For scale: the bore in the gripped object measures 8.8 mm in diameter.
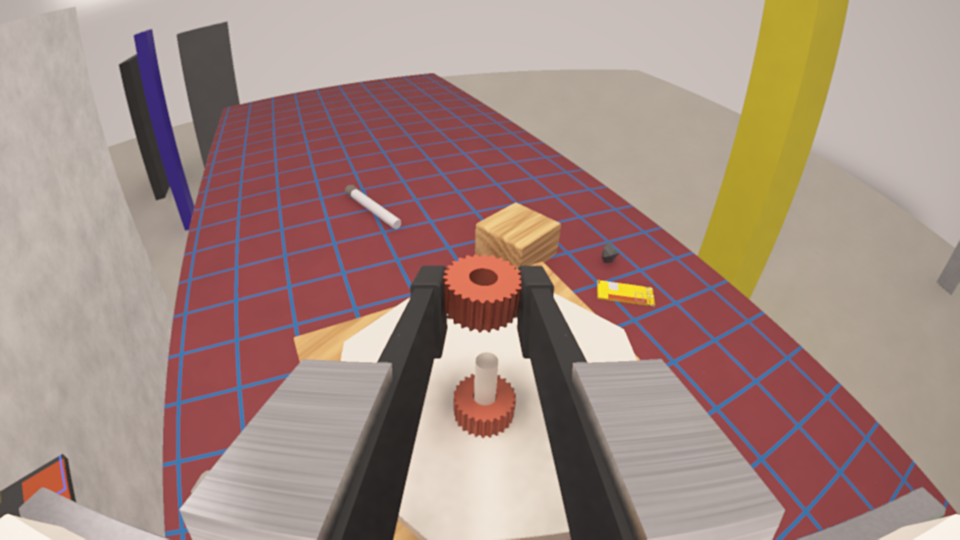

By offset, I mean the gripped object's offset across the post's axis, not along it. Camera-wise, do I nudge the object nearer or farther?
nearer
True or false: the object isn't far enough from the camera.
False
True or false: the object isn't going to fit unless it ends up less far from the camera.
True
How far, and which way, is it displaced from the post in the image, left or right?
3 mm left
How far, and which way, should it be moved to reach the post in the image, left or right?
3 mm right
